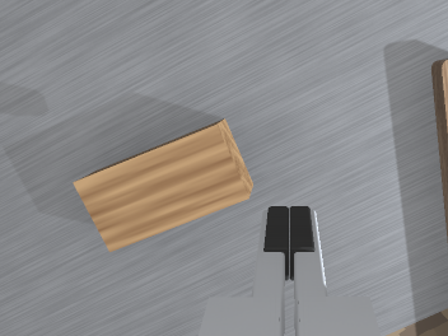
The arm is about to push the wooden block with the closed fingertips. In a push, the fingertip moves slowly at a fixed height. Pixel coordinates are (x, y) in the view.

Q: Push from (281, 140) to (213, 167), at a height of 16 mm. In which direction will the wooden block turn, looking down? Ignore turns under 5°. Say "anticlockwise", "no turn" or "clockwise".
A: no turn

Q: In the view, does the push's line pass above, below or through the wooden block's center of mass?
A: Through it

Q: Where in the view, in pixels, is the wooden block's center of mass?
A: (169, 183)

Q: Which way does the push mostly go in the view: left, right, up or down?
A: left
